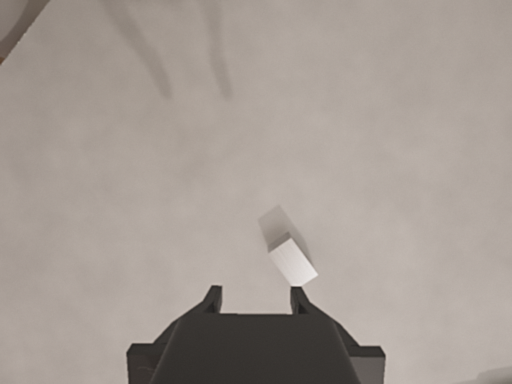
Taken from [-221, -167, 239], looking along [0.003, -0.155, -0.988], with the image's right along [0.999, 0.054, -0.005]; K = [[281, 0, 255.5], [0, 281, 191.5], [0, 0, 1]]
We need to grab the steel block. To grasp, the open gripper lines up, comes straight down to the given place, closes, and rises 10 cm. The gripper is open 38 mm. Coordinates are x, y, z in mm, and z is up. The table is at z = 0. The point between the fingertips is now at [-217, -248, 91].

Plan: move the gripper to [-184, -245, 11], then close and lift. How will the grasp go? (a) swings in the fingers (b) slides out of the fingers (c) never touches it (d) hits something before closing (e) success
d

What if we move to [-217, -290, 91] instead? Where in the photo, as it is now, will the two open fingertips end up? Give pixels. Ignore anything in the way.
[220, 359] and [284, 360]

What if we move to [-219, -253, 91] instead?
[219, 300] and [286, 301]

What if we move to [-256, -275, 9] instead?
[188, 271] and [231, 272]

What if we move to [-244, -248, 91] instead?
[175, 291] and [243, 291]
